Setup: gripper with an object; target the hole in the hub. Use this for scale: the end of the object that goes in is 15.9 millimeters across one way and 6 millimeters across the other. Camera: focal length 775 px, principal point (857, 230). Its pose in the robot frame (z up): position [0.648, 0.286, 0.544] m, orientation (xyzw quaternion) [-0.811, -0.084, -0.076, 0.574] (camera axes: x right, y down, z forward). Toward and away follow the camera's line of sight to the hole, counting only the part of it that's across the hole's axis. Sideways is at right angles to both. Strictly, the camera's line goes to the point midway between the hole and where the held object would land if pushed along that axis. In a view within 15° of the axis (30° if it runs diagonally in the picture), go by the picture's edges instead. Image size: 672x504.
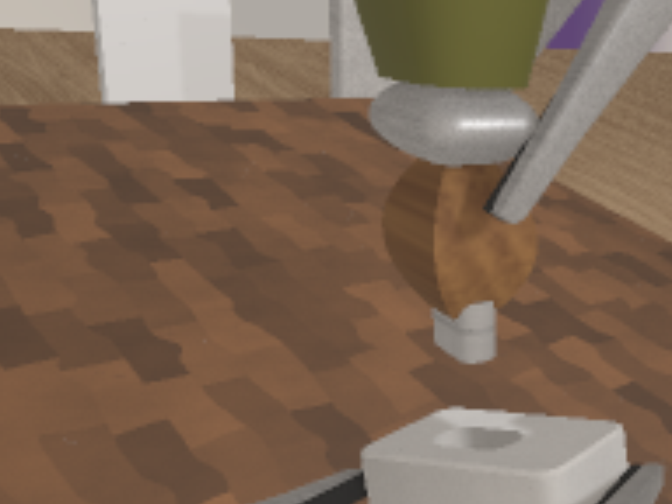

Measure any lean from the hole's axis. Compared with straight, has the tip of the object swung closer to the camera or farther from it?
farther

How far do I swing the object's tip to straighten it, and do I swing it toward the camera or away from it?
7°, toward the camera

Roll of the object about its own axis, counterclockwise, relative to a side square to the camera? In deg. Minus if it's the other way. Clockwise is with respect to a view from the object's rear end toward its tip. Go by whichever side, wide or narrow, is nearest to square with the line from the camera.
23

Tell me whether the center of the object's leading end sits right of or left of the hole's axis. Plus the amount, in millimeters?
0.1 mm right

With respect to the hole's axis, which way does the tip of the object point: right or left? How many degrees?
5 degrees left

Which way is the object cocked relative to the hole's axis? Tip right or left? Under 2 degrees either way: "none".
left

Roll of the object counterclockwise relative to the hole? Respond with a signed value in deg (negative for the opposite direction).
-22

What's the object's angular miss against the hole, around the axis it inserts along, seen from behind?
22 degrees clockwise

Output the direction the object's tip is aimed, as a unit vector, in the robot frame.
[0.15, -0.11, -0.98]

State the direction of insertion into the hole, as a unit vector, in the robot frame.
[0.29, -0.16, -0.94]
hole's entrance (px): (477, 437)
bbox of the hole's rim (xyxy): [432, 426, 522, 449]
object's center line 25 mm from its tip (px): (458, 214)
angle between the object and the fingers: 36 degrees
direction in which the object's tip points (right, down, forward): [-0.07, 0.97, 0.22]
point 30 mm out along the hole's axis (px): (453, 280)

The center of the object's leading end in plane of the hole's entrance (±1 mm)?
no
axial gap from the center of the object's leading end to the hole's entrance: 17.1 mm
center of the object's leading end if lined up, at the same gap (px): (464, 349)
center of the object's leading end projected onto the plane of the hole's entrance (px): (478, 437)
